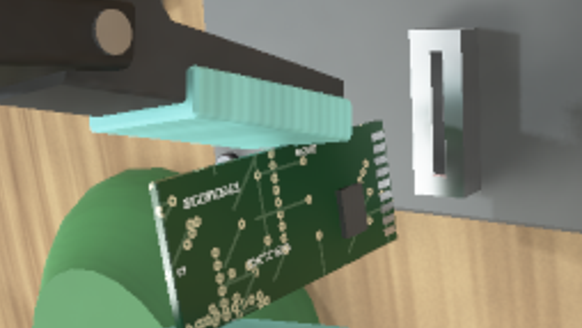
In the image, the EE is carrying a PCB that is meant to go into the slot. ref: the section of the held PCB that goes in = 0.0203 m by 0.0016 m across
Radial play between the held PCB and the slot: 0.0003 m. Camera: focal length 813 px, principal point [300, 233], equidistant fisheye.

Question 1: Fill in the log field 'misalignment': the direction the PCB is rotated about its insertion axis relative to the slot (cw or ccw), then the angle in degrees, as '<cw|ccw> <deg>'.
ccw 7
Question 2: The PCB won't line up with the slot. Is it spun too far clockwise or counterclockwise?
It's spun 7° too far counterclockwise.
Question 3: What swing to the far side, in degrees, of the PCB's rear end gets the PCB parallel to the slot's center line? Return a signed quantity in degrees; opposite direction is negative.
-1
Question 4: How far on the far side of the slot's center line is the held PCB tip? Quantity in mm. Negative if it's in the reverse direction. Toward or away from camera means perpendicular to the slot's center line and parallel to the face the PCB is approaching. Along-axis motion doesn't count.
10.3
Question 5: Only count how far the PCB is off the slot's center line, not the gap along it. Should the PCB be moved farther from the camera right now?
No
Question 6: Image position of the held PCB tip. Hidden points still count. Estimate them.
[386, 180]
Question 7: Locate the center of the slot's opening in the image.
[437, 114]
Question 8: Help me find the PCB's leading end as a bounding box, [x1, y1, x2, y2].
[374, 120, 398, 238]
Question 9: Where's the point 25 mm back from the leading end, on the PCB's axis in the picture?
[296, 215]
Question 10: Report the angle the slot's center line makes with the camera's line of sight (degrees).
28
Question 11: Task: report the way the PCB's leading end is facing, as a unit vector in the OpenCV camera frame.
[0.60, -0.25, 0.76]
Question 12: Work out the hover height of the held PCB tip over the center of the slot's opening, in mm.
5.7
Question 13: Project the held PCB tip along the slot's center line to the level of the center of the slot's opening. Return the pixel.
[403, 173]
